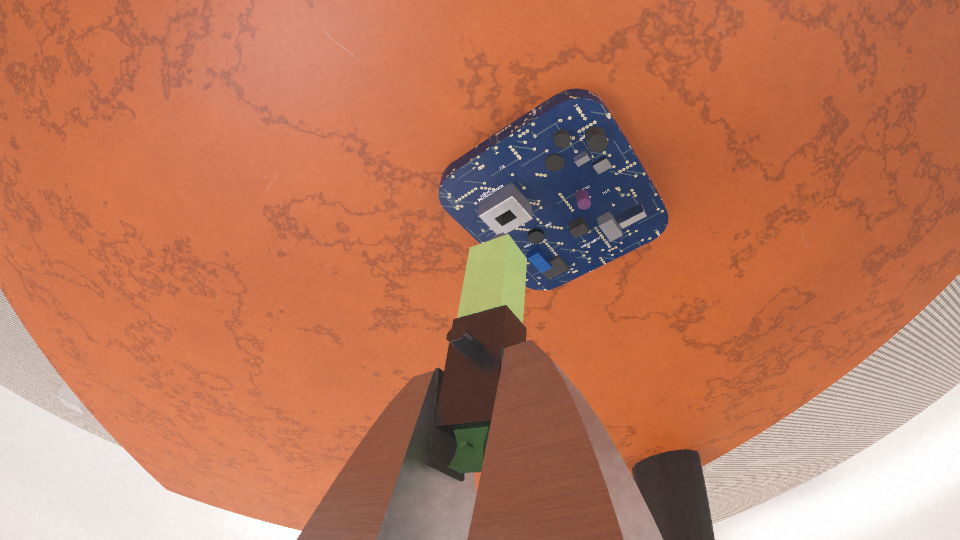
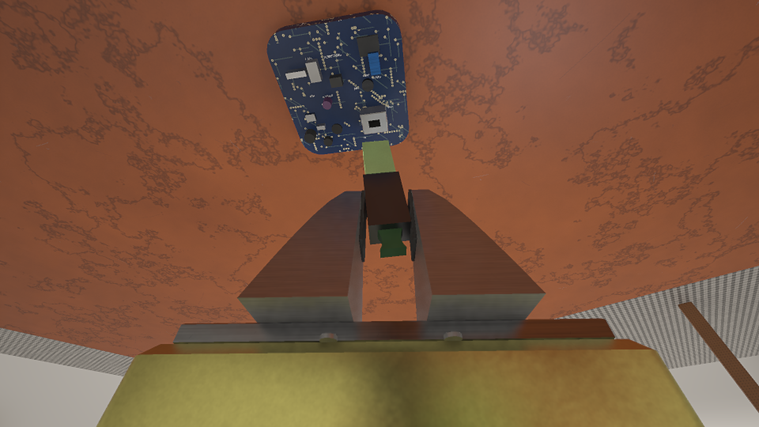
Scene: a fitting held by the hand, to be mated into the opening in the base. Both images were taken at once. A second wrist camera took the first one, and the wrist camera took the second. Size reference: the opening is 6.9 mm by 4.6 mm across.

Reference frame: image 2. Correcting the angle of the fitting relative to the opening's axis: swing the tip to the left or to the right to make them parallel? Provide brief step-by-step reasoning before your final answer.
Tip at x=374, y=143
50 mm back along its center line: x=384, y=203
If it were straight, that would be at x=372, y=204
The difference has a component of 11.8 px to the right
At about 2.21 px/mm, that's 11.8 / 2.21 = 5.3 mm
Its tail end leans asin(5.3 / 50) = 6° that way, so its tip points to the left
Answer: Right
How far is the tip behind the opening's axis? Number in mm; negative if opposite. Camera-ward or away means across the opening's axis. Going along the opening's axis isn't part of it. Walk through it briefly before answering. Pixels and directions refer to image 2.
Image 2: tip at x=374, y=143, opening at x=374, y=123
Image 1: tip at x=500, y=236, opening at x=505, y=218
Let g be the gap along the axis, d the offset away from image 2's camera, and s the offset to the right in image 2
s ≈ 0.1 mm
In image 2 it looks 10.7 mm out along the axis: 0.49 g + 0.87 d = 10.7
In image 1 it looks 5.9 mm out along the axis: 0.62 g - 0.71 d + 0.33 s = 5.9
Solving: g = 14.3 mm, d = 4.2 mm
Answer: 4.2
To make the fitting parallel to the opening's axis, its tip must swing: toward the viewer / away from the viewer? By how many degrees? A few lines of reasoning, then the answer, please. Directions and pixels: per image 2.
Tip at x=374, y=143
50 mm back along its center line: x=384, y=203
If it were straight, that would be at x=372, y=204
The difference has a component of 1.2 px toward the viewer
At about 1.58 px/mm, that's 1.2 / 1.58 = 0.8 mm
Its tail end leans asin(0.8 / 50) = 1° that way, so its tip points away from the viewer
Answer: Toward, 1 deg
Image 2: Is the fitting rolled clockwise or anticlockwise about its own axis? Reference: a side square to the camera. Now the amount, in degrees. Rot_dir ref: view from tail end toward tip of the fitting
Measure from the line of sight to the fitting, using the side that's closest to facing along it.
Clockwise, 6 deg
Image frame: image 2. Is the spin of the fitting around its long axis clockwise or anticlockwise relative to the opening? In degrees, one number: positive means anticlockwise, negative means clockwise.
-7
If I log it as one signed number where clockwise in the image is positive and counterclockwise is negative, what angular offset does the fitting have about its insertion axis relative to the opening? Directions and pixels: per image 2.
7°
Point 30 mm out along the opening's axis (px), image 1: x=507, y=277
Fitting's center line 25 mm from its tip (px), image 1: x=493, y=294
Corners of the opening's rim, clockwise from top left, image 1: x=494, y=218, x=509, y=209, x=517, y=217, x=501, y=226
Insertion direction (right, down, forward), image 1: [0.03, -0.72, 0.69]
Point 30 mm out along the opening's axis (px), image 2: x=373, y=152
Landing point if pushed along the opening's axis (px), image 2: x=374, y=130
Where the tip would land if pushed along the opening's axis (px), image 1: x=500, y=209
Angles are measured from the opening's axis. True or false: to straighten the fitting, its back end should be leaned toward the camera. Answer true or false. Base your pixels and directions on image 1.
true
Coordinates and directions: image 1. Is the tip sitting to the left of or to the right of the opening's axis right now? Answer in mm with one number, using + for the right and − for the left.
-2.0
